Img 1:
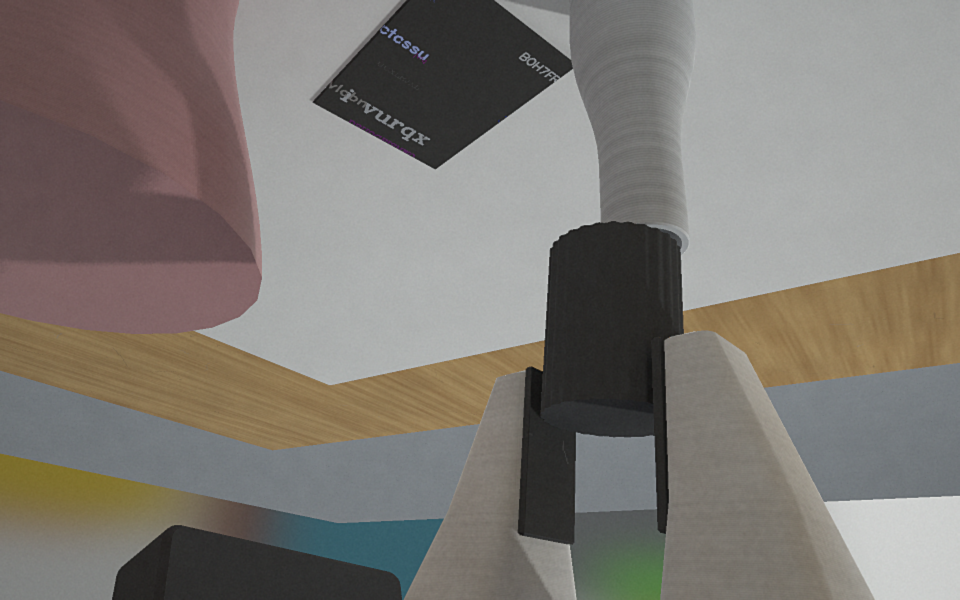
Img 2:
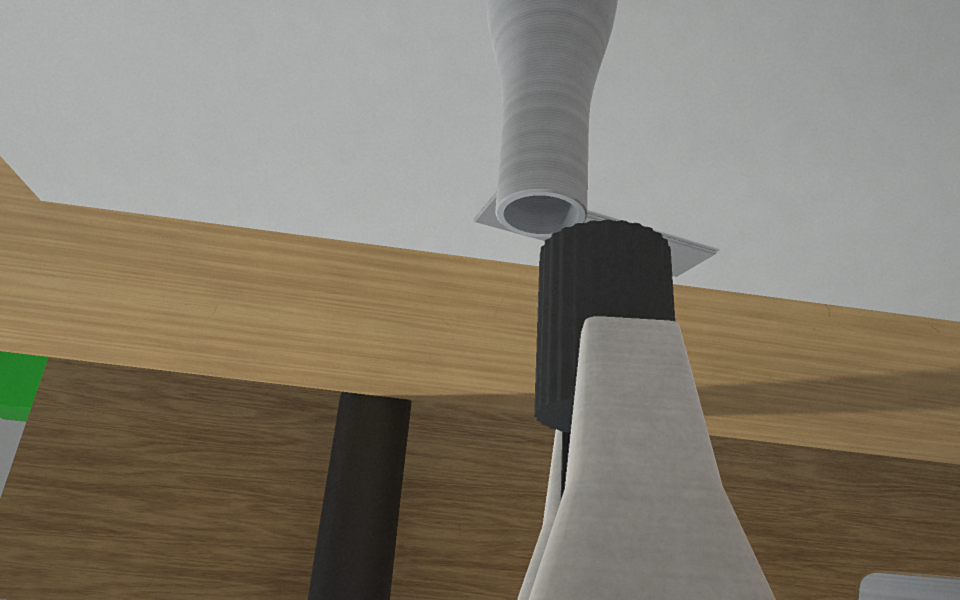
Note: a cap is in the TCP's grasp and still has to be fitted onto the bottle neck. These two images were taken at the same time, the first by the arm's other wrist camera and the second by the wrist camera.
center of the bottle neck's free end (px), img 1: (645, 247)
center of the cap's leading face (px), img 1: (613, 255)
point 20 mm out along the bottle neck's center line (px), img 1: (652, 351)
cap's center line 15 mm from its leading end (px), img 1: (613, 340)
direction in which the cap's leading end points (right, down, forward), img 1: [0.09, -0.91, 0.41]
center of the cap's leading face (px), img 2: (604, 254)
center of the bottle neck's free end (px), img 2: (540, 215)
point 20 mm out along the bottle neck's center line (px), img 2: (535, 326)
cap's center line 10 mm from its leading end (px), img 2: (604, 310)
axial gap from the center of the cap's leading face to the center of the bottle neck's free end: 6.6 mm
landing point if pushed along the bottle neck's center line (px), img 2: (604, 219)
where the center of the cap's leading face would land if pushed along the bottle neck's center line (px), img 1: (612, 221)
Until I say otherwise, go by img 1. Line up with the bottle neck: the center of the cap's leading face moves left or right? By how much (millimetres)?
5.3 mm right
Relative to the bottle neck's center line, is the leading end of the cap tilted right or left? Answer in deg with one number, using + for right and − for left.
2.6
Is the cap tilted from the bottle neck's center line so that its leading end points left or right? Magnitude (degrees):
2.6° right
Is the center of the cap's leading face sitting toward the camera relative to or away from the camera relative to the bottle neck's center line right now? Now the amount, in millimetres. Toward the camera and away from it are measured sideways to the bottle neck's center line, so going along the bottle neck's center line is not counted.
9.2 mm toward
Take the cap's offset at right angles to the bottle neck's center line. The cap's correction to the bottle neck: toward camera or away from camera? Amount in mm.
Away from camera, 9.2 mm.
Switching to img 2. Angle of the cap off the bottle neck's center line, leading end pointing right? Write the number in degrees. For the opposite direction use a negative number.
-0.9
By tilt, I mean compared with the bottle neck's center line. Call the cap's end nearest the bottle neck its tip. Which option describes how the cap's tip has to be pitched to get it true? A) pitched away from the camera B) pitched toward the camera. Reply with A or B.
B
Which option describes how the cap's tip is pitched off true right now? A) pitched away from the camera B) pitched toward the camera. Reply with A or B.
A
